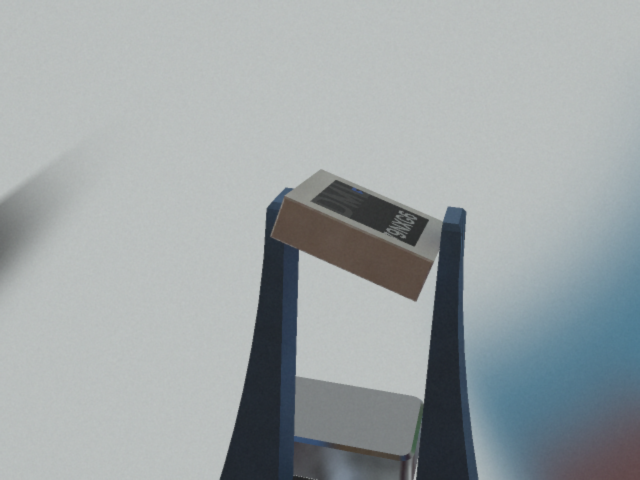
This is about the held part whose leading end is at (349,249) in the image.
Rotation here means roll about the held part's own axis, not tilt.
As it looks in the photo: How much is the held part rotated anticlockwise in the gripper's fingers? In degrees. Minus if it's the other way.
-17

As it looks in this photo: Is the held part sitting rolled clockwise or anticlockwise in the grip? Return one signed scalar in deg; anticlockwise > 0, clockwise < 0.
-17

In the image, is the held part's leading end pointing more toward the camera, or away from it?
toward

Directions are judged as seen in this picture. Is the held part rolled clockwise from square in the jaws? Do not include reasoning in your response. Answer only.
yes
